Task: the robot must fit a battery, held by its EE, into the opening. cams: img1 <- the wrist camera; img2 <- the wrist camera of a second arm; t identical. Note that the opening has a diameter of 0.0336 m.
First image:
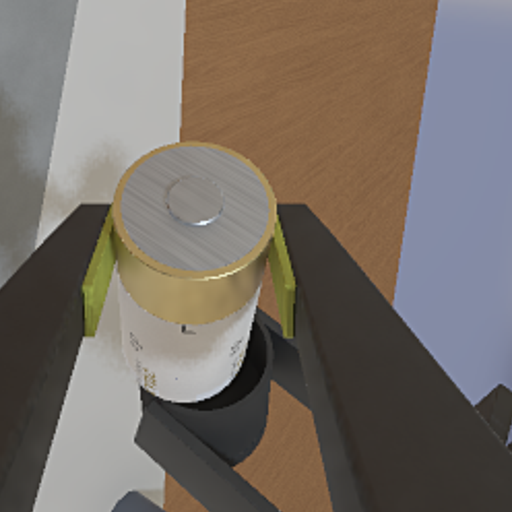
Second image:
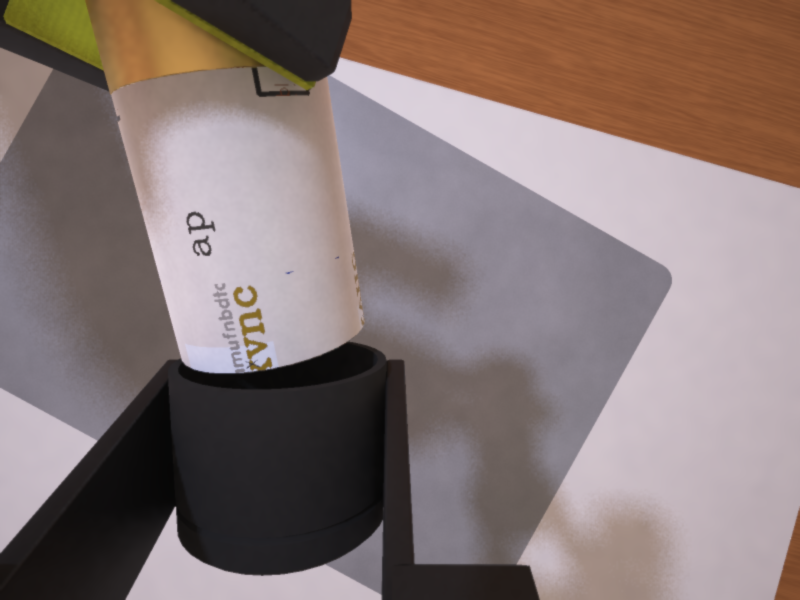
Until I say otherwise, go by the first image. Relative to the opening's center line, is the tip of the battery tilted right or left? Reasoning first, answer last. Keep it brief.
Tip at (184, 337)
50 mm back along its center line: (192, 233)
If it were straight, that would be at (180, 197)
The difference has a component of 12.2 px right
At about 4.57 px/mm, that's 12.2 / 4.57 = 2.7 mm
Its back end leans asin(2.7 / 50) = 3° that way, so its tip points left
So: left
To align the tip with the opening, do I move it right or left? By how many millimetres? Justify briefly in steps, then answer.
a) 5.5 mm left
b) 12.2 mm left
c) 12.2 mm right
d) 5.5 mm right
Tip at (184, 337), opening at (205, 349)
Gap along the axis ≈ 3.3 mm
Pushed straight in, it lands at (184, 344)
Its miss has a component of 20.4 px left
Scale that way ≈ 3.72 px/mm
Offset = 20.4 / 3.72 = 5.5 mm
So: d
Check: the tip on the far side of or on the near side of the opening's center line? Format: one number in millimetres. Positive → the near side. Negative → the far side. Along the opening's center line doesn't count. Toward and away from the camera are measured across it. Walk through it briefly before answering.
The first image: tip at (184, 337), opening at (205, 349)
The second image: tip at (276, 335), opening at (281, 359)
Let g be the gap along the axis, d the offset away from the first image's camera, and s the offset to the right in the first image
s ≈ -5.5 mm
In the first image it looks 2.9 mm out along the axis: 0.57 g + 0.82 d + 0.02 s = 2.9
In the second image it looks 4.6 mm out along the axis: 0.97 g + 0.1 d - 0.22 s = 4.6
Solving: g = 3.4 mm, d = 1.3 mm
So: -1.3
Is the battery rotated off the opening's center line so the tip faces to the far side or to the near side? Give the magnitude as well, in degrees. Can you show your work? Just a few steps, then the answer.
If it were straight, the battery would be seen about 35° from end-on
It's seen about 24° from end-on
Its back end leans 35 - 24 = 11° to the near side, so its tip points to the far side
So: far side, 11°
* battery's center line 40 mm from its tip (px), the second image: (228, 105)
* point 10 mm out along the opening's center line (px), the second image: (280, 303)
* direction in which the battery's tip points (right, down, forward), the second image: [0.13, 0.95, 0.28]
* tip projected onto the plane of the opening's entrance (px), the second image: (276, 352)
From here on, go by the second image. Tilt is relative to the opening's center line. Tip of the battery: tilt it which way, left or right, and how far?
9° to the left
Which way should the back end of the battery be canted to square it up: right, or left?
It should be canted right.
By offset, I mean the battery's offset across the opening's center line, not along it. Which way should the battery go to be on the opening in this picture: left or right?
right
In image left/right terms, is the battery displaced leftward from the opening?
Yes
